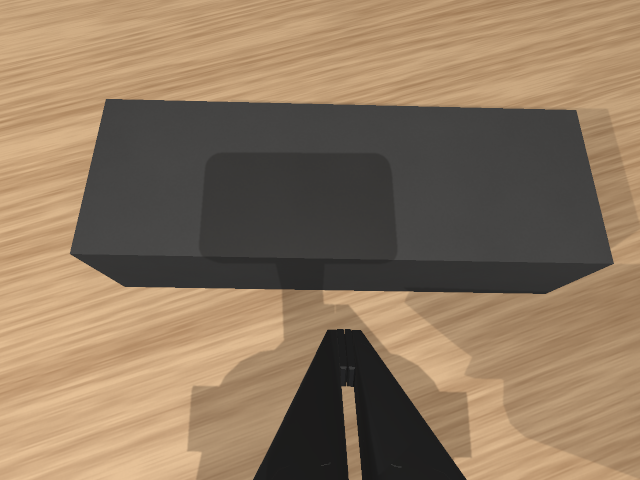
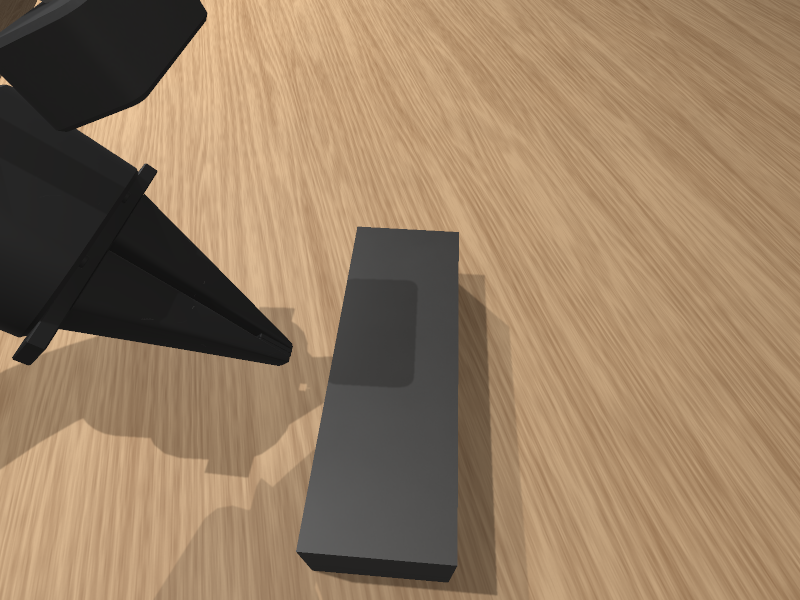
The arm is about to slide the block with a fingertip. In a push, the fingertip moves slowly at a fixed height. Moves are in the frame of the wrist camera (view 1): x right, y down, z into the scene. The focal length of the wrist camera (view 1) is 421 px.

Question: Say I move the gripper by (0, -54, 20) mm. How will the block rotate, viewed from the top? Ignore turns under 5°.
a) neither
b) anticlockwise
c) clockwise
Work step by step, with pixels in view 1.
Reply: The push goes from (343, 337) to (340, 178).
In view 1, it goes mostly up.
The center of mass is at (339, 202). Projected to the push's height, it's at (342, 185).
The push's line passes through the center of mass.
Pushing up, through the center of mass, slides it with almost no turn.
Answer: a
